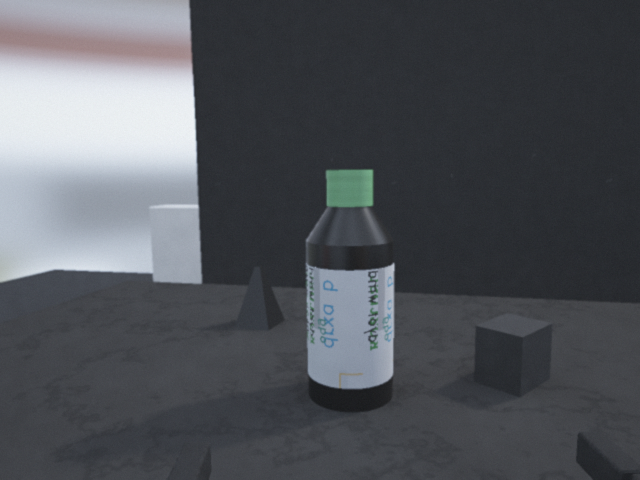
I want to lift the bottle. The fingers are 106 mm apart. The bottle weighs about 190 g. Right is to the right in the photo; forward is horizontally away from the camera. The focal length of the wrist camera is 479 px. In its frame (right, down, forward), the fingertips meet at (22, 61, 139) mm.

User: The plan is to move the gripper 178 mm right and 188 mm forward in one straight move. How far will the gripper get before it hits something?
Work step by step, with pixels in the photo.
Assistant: Path of the gripper's tip: (395, 451) to (615, 291)
Height above the table: 60 mm to 60 mm
Nothing is in the way.
Answer: All the way

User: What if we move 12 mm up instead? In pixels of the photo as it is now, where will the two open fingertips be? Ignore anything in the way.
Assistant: (209, 417) and (578, 408)

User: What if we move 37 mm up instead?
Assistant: (205, 331) and (583, 323)

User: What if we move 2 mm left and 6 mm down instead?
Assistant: (206, 476) and (568, 466)

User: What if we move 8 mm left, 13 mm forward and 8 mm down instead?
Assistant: (195, 457) and (526, 448)

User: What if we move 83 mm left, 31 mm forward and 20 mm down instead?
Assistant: (0, 462) and (298, 454)

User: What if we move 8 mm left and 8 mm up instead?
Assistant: (180, 431) and (548, 421)
